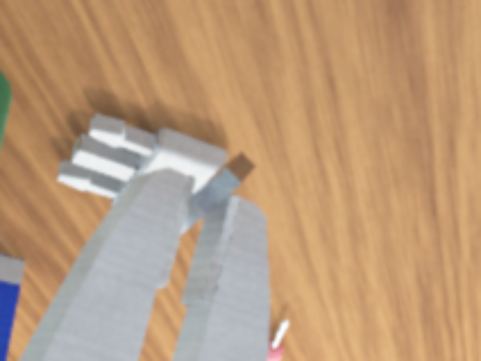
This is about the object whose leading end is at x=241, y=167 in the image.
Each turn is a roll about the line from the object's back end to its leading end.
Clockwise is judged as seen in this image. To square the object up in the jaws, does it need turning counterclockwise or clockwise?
Counterclockwise
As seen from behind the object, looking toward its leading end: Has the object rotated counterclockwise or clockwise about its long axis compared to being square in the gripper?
Counterclockwise
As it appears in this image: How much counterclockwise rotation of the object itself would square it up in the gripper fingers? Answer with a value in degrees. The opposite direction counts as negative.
30
